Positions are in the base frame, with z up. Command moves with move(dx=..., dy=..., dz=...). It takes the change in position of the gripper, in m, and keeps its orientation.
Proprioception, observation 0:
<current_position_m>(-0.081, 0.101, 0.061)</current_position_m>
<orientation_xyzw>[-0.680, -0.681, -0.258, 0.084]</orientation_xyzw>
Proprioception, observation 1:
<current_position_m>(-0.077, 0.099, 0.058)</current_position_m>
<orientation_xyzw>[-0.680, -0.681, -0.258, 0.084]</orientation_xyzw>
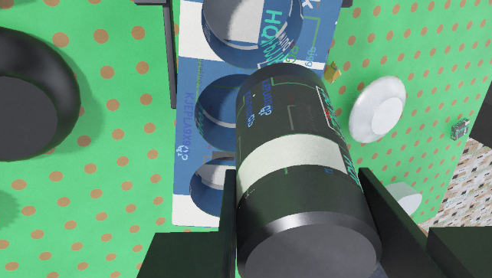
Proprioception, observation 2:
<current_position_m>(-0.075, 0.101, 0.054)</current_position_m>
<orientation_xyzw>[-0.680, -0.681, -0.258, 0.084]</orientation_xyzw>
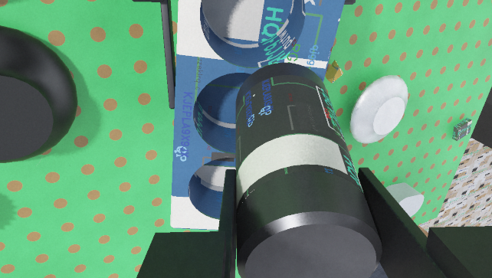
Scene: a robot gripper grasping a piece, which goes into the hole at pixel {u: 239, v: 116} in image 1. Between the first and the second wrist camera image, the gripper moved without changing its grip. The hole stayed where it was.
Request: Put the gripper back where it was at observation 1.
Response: move(dx=-0.002, dy=-0.002, dz=0.004)
